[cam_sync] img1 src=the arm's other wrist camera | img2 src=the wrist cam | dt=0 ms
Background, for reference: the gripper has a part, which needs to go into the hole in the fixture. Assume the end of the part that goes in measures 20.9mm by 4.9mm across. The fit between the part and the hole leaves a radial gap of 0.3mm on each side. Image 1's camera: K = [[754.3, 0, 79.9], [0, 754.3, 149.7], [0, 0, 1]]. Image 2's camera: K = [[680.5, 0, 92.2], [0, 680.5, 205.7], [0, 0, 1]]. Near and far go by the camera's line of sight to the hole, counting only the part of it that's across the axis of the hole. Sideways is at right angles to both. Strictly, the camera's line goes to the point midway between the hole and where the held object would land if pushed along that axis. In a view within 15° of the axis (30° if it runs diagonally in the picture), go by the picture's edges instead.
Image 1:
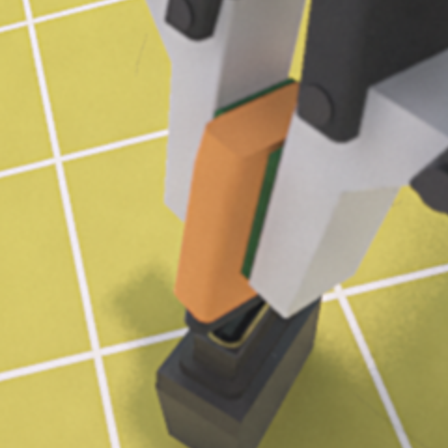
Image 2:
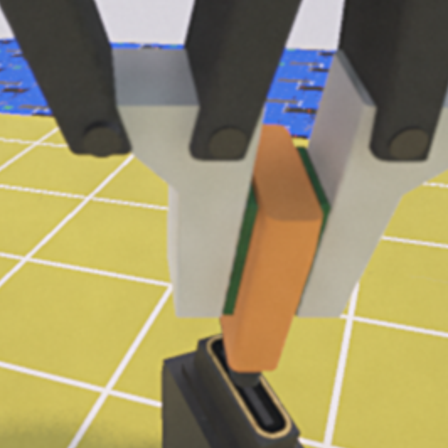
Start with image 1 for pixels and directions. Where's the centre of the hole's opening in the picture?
(250, 298)

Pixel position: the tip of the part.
(237, 300)

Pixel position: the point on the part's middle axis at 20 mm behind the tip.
(259, 214)

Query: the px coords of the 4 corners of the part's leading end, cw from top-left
(178, 318), (273, 263), (294, 282), (198, 340)

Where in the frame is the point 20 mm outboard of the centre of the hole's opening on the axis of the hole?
(267, 217)

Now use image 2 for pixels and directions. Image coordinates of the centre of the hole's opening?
(246, 382)

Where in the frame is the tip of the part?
(236, 338)

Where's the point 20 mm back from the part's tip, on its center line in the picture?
(255, 261)

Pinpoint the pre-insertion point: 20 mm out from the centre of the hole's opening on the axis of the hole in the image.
(268, 307)

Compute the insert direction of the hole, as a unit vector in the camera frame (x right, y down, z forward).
[-0.03, 0.77, 0.64]

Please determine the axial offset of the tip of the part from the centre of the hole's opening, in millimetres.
5.5

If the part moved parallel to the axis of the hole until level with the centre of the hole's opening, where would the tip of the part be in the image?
(231, 357)

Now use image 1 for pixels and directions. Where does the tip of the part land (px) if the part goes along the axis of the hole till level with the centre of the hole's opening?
(233, 320)

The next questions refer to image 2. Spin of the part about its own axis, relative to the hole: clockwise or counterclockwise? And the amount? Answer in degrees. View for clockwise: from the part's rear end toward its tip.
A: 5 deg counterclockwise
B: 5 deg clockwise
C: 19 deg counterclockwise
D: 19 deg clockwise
D

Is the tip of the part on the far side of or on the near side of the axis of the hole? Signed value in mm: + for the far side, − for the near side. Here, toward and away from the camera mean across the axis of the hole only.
4.4

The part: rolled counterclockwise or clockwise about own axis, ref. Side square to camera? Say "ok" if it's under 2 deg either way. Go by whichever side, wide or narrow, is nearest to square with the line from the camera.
counterclockwise

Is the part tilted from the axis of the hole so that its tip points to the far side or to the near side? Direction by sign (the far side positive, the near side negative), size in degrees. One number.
2

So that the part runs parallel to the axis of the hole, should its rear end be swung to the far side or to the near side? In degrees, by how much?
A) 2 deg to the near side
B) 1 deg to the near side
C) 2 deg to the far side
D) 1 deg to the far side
C

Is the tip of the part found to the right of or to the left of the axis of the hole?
left

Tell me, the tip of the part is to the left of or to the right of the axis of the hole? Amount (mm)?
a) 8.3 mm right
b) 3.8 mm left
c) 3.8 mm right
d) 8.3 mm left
b
